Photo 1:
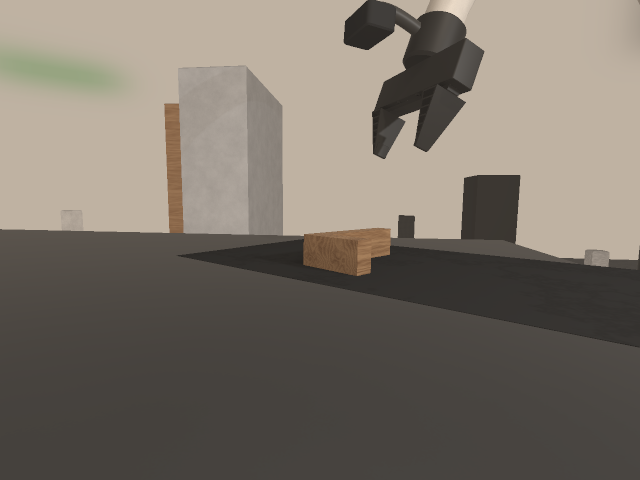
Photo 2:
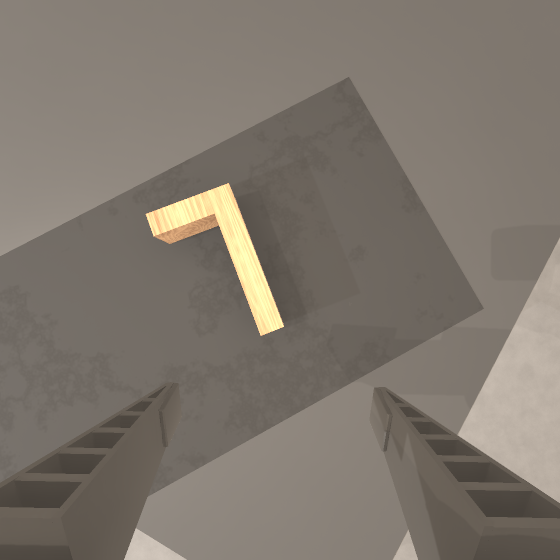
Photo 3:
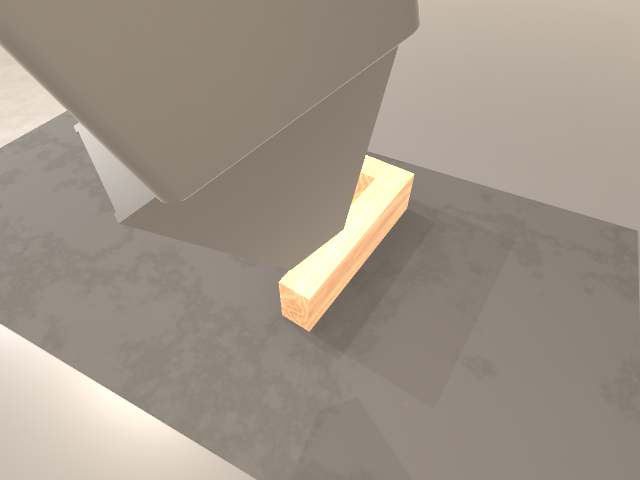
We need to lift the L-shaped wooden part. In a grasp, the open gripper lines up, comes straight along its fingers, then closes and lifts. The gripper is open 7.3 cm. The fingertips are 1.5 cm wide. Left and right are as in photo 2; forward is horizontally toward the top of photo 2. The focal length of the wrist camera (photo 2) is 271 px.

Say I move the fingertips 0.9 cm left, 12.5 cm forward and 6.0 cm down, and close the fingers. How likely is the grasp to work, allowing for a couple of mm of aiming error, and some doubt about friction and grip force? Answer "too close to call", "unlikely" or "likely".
unlikely

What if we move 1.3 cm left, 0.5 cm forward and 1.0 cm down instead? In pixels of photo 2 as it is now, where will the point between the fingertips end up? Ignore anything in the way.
(245, 381)

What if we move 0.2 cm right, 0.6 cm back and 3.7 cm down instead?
(281, 386)

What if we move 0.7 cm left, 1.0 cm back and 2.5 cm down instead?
(261, 402)

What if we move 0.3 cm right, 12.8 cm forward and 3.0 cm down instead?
(282, 128)

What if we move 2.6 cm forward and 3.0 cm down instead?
(276, 325)

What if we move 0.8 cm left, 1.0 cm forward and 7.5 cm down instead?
(265, 342)

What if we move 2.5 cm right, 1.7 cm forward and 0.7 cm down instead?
(337, 353)

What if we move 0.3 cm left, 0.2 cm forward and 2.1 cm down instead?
(269, 379)
